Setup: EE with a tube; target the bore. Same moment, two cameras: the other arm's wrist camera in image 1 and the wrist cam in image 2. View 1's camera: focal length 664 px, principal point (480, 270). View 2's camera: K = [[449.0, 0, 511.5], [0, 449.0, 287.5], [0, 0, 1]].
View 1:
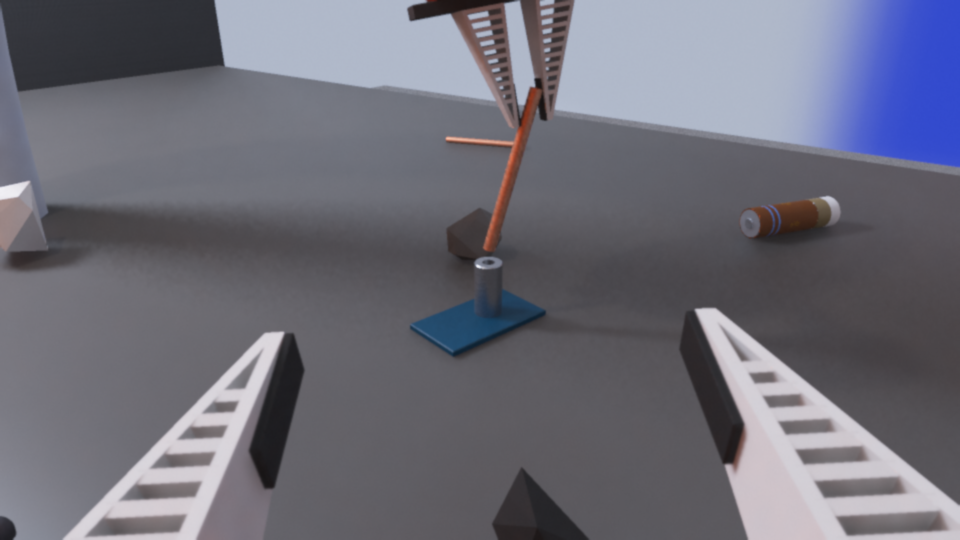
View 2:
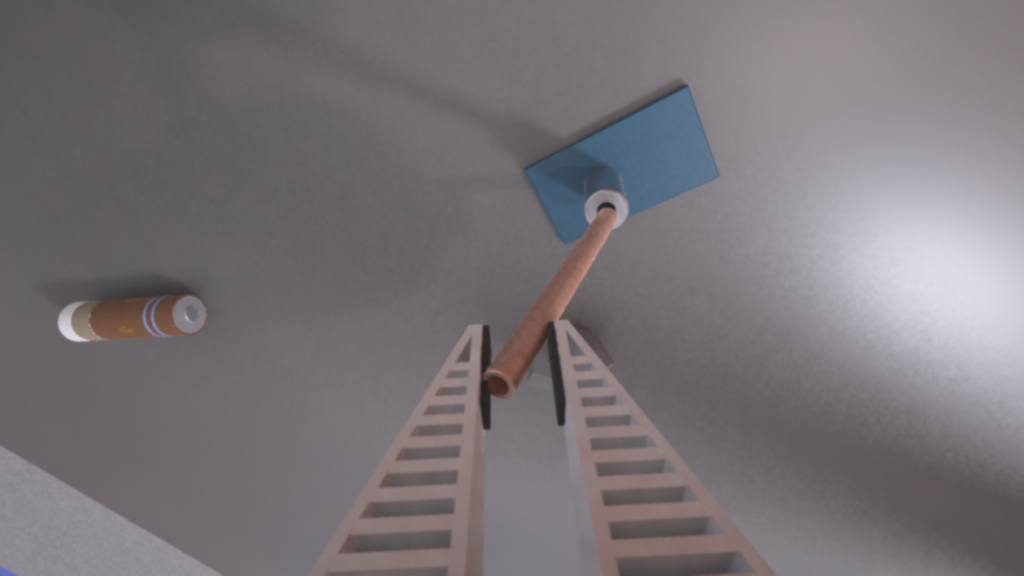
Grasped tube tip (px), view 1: (489, 249)
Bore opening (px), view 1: (488, 262)
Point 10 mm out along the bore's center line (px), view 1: (488, 244)
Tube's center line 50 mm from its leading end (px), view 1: (516, 154)
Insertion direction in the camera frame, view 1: [0.00, 0.91, 0.42]
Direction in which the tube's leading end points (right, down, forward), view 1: [-0.26, 0.90, 0.35]
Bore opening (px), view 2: (606, 211)
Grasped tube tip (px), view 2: (607, 217)
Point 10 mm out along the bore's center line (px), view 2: (607, 222)
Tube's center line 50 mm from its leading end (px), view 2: (557, 294)
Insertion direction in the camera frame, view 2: [0.13, -0.50, 0.85]
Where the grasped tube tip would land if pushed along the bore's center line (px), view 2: (606, 208)
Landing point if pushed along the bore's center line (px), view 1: (489, 262)

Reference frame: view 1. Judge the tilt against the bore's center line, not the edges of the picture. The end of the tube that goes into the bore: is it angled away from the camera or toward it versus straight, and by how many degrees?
Toward the camera, 4°

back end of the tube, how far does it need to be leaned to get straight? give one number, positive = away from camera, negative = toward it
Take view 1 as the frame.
-4°

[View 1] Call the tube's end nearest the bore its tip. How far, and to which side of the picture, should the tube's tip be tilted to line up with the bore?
15° to the right

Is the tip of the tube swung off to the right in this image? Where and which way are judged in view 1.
No.

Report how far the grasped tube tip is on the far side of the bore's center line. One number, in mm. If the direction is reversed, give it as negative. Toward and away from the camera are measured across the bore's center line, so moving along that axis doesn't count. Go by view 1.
-0.9

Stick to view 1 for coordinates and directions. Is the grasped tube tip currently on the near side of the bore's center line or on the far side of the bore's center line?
Near side

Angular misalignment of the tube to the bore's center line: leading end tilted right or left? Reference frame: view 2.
Right
